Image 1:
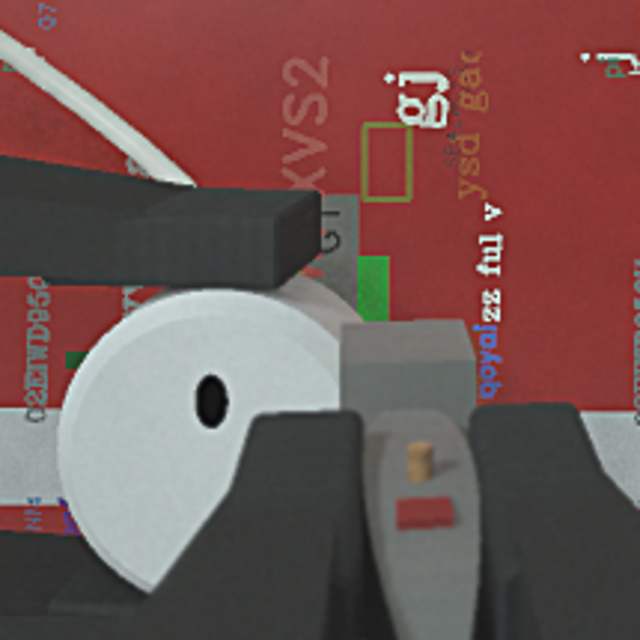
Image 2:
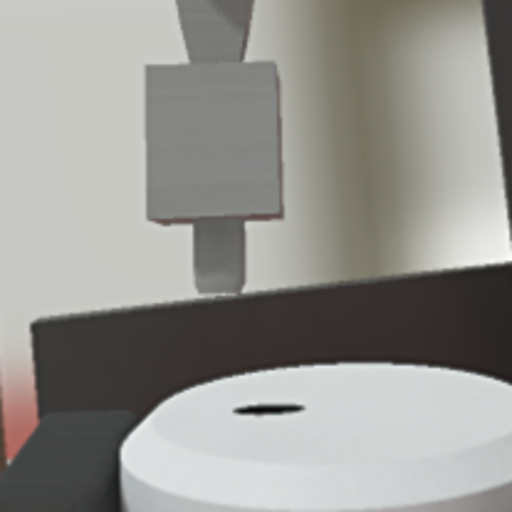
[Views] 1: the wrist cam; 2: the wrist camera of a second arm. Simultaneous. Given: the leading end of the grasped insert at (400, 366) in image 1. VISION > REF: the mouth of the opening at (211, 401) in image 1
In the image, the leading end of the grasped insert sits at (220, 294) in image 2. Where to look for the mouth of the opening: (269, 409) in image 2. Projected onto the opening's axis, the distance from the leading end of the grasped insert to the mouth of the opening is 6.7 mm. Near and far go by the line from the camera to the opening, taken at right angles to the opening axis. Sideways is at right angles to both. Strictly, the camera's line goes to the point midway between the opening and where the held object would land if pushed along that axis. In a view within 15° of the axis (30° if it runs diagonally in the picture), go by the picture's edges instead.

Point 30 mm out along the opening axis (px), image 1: (126, 508)
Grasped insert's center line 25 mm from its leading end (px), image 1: (408, 440)
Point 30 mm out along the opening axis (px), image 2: (268, 65)
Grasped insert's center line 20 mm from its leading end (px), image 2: (217, 109)
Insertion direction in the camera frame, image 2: [0.01, 1.00, -0.04]
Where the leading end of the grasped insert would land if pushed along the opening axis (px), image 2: (220, 357)
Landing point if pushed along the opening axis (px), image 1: (406, 348)
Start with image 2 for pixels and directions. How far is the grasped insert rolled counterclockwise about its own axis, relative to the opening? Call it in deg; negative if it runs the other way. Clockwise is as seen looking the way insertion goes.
0
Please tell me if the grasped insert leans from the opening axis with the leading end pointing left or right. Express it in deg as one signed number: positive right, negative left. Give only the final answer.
1
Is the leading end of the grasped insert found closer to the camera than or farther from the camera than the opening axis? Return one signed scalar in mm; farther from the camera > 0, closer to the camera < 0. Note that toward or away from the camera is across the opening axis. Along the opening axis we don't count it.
23
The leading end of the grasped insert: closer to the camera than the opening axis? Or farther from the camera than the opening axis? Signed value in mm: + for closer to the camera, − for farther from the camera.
-23
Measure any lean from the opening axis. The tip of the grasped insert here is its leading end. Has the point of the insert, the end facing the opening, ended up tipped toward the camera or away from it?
Toward the camera
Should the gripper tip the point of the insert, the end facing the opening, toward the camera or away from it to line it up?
Away from it
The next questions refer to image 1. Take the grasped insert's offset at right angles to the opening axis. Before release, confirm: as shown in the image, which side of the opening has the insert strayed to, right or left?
Right
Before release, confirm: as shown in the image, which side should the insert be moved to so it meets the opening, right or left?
Left
